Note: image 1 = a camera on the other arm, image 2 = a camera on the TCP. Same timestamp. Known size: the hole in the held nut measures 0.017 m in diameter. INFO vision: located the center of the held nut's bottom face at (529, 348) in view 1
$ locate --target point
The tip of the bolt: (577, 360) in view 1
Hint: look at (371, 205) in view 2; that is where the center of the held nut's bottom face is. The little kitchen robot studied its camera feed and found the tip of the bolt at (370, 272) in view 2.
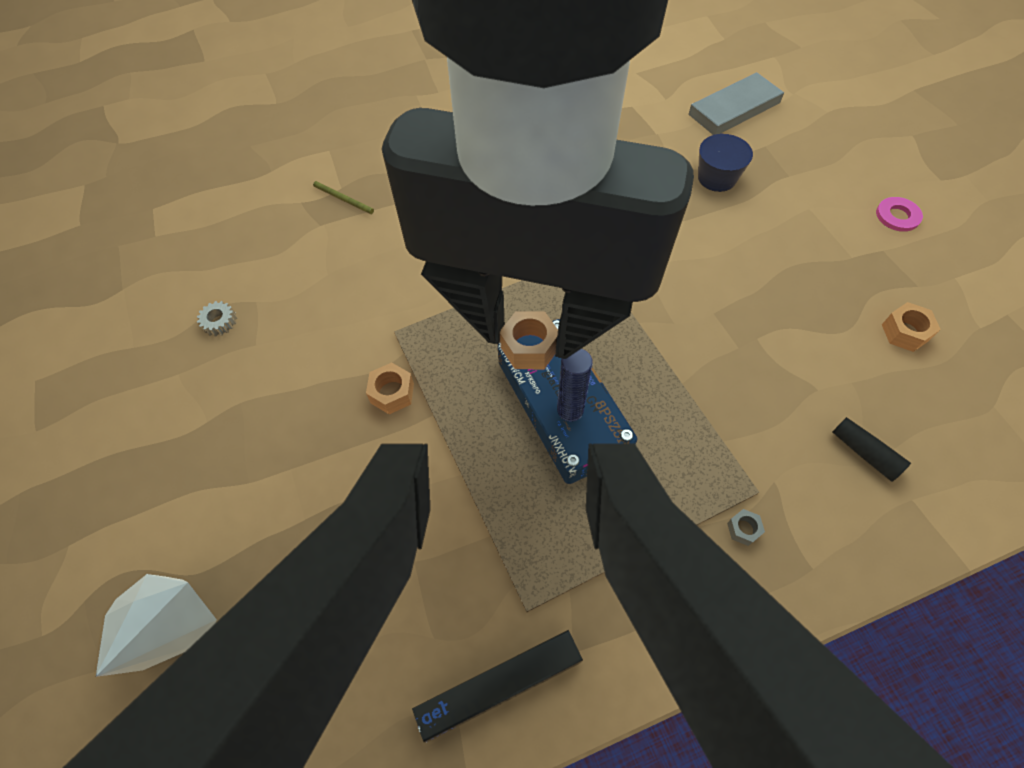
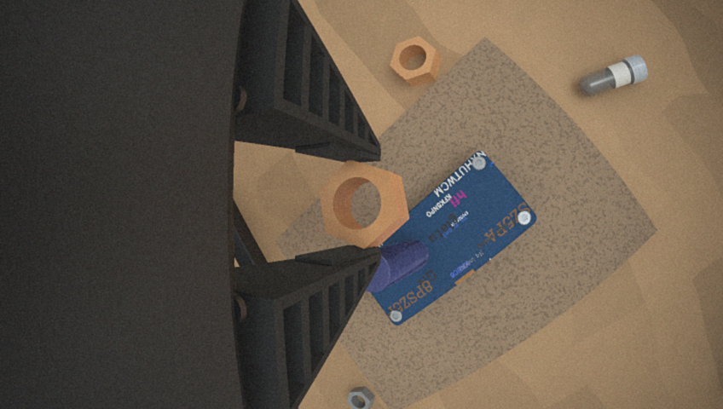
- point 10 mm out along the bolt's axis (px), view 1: (578, 349)
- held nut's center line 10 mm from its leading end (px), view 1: (529, 336)
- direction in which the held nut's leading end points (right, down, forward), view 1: [0.04, 0.54, 0.84]
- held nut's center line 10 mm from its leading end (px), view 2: (360, 203)
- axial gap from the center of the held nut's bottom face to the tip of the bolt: 1 mm
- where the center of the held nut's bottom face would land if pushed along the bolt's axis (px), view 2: (372, 205)
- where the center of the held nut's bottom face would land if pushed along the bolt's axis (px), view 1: (529, 349)
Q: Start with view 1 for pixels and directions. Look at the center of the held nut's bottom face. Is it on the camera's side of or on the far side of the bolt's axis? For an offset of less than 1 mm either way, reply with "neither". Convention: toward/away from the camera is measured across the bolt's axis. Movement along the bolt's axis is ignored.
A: far side
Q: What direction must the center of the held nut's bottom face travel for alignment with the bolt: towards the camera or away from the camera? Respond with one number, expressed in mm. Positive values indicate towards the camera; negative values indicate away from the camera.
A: 4
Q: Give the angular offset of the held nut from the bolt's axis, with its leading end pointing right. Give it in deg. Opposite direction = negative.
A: 1
